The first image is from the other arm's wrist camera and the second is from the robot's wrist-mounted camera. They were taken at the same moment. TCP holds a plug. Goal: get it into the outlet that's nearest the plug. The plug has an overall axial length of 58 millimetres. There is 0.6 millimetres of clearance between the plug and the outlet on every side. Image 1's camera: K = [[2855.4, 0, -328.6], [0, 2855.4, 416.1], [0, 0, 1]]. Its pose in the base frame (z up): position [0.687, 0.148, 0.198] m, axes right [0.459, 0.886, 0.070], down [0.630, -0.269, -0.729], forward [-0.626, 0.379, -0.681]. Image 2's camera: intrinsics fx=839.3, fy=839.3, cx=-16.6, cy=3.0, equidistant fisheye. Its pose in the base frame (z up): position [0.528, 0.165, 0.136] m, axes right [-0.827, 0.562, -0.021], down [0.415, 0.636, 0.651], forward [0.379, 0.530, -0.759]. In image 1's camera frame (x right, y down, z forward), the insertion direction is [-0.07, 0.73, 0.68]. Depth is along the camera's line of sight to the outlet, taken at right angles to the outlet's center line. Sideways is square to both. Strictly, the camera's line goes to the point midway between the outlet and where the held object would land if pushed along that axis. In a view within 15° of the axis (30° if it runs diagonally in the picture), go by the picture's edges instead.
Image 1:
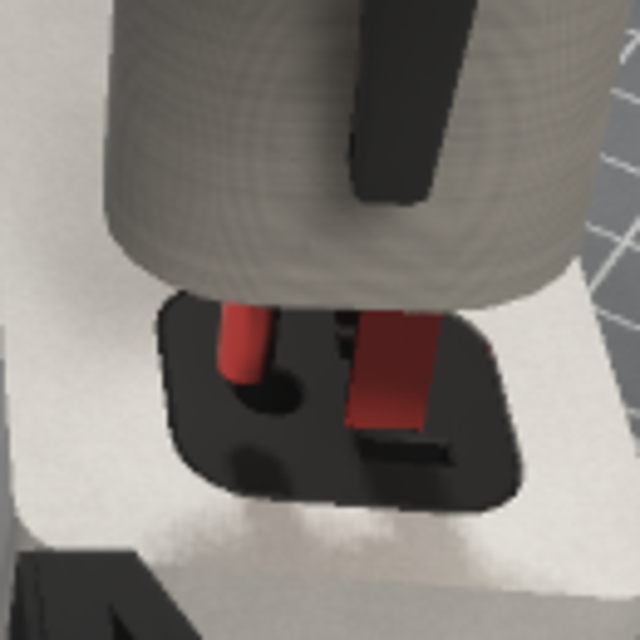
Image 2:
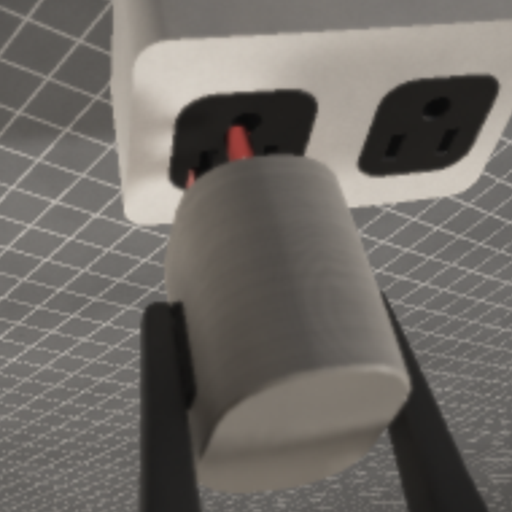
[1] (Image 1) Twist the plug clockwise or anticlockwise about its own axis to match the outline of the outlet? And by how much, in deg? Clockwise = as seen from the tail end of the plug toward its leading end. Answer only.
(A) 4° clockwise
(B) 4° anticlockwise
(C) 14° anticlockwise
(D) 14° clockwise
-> B
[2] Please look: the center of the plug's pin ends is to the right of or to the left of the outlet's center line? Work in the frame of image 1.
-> Left
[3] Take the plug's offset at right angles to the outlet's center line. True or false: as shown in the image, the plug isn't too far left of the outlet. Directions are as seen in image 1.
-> False
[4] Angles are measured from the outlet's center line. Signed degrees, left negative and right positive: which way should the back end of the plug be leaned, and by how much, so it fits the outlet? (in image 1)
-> +7°
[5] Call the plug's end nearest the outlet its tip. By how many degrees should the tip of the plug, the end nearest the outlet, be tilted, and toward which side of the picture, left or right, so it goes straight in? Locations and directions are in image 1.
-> 7° to the left
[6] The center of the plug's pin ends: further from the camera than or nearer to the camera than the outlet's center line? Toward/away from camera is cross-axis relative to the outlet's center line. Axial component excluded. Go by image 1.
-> Nearer
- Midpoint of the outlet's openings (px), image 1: [336, 394]
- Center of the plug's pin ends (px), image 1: [315, 371]
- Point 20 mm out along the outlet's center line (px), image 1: [391, 214]
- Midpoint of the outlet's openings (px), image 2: [241, 144]
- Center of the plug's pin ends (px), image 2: [229, 157]
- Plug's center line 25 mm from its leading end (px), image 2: [257, 262]
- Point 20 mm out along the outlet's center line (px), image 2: [261, 230]
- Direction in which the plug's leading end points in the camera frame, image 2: [0.03, -0.55, 0.83]
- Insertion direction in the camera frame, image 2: [0.02, -0.65, 0.76]
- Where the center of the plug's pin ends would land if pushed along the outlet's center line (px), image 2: [224, 134]
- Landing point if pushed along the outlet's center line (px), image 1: [300, 422]
